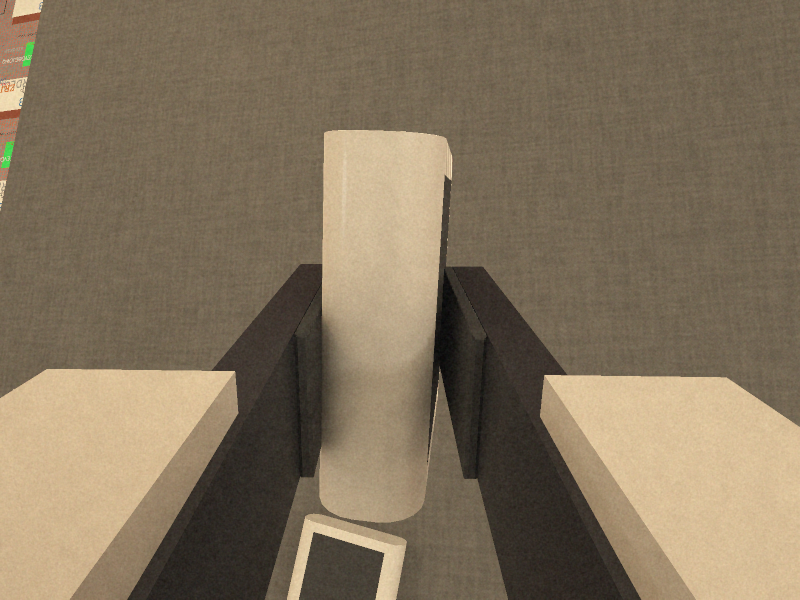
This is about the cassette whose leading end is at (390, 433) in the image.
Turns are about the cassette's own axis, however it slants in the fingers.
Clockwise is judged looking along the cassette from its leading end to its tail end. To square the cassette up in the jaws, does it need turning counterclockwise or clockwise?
clockwise
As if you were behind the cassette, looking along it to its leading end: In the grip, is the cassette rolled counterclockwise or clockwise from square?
clockwise
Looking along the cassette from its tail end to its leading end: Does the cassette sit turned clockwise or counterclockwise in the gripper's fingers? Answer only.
clockwise
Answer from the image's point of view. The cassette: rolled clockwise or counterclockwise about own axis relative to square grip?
clockwise
